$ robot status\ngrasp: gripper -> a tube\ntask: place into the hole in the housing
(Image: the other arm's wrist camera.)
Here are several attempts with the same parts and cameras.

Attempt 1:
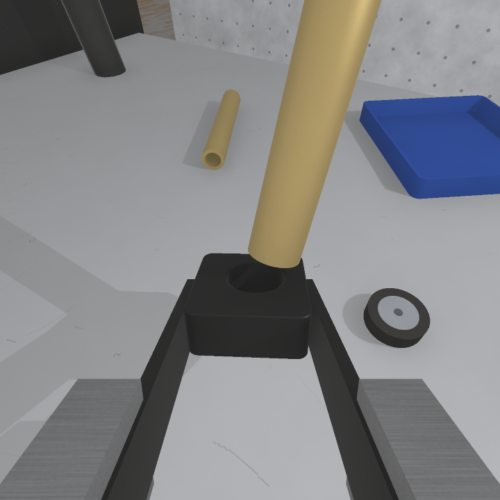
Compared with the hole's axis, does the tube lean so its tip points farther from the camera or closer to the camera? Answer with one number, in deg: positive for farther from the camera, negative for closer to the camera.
-2

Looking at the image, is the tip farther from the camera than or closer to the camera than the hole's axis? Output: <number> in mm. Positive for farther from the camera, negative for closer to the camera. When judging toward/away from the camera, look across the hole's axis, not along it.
-1.3

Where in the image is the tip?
x=273, y=254

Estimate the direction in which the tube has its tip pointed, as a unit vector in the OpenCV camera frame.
[-0.20, 0.88, 0.43]

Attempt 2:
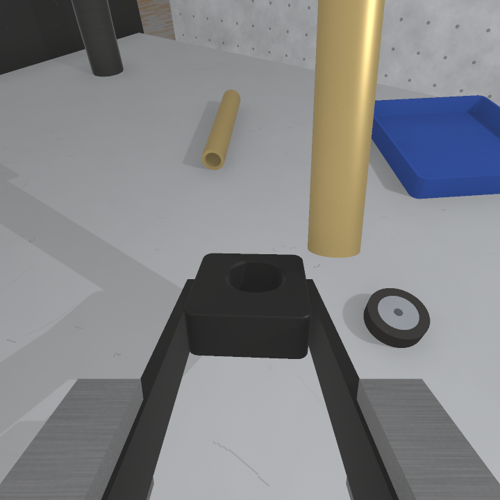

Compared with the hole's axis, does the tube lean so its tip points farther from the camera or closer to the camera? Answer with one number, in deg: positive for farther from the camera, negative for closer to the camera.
-9

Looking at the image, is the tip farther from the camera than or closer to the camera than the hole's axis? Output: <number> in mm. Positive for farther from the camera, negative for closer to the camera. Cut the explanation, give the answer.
9.1

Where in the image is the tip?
x=333, y=249

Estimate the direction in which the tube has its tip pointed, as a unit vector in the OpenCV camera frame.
[0.02, 0.95, 0.32]

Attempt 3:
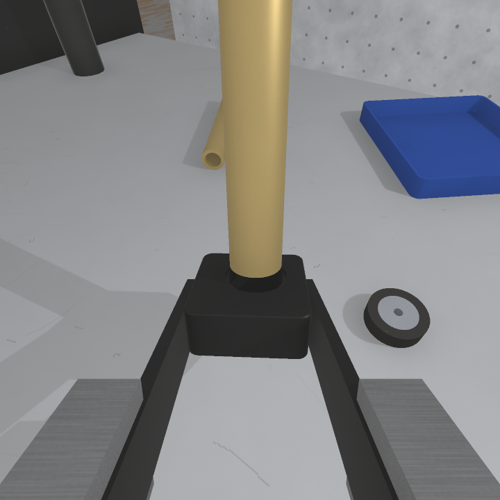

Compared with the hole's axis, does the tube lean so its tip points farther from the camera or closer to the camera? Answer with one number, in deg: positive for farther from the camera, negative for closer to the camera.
0

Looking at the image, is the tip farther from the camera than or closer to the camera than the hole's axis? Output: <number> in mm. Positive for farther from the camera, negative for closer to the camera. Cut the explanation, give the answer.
0.0

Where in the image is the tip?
x=255, y=263

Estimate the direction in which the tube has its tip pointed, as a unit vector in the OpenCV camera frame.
[0.01, 0.89, 0.46]

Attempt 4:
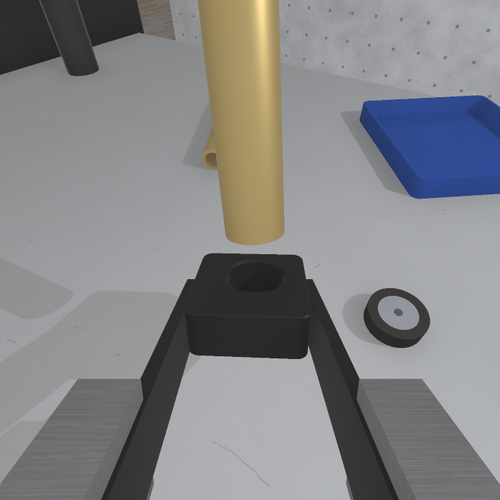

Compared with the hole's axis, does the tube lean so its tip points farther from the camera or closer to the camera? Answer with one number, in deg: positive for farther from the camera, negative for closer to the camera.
0

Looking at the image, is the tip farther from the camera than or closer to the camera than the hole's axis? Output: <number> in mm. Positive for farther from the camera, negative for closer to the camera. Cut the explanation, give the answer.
-8.8

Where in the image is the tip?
x=254, y=231

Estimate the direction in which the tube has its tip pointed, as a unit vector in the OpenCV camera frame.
[0.07, 0.88, 0.46]

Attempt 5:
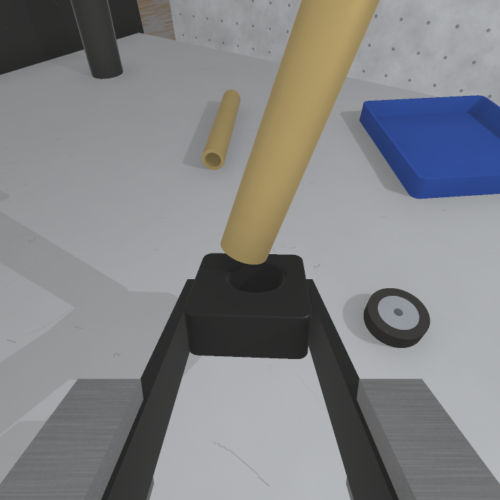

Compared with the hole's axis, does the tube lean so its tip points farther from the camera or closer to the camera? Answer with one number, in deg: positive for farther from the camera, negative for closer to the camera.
4

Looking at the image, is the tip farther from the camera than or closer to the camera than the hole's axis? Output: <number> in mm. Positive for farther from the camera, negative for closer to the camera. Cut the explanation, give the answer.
8.9

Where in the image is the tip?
x=244, y=249

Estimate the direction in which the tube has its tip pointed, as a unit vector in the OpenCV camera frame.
[-0.32, 0.81, 0.50]

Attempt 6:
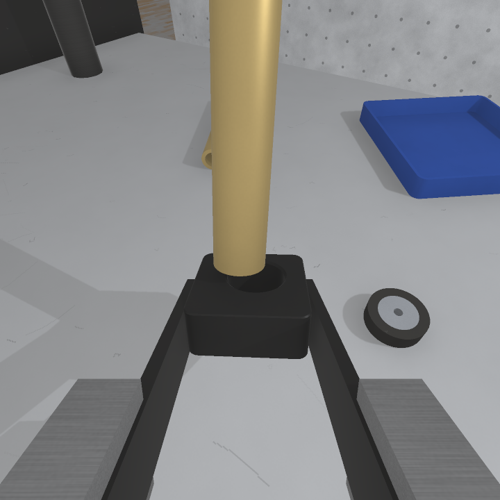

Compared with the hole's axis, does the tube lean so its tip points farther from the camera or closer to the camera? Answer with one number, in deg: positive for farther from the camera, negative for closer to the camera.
-1

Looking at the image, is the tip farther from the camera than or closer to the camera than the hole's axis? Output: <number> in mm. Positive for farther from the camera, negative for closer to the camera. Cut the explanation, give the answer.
0.7

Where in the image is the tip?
x=239, y=262

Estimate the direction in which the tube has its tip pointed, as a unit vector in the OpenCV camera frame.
[-0.04, 0.89, 0.45]

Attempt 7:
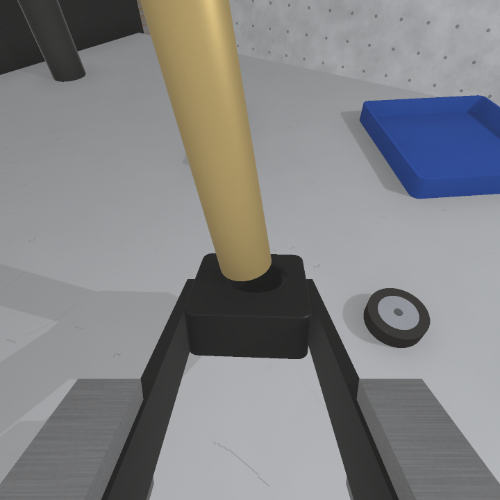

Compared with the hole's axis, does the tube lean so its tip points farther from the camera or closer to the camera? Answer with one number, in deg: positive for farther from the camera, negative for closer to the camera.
11

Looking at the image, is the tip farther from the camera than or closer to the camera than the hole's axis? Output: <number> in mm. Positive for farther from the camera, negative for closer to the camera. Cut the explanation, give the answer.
0.0

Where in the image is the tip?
x=245, y=263

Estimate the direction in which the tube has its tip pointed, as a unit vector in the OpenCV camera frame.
[0.16, 0.77, 0.61]
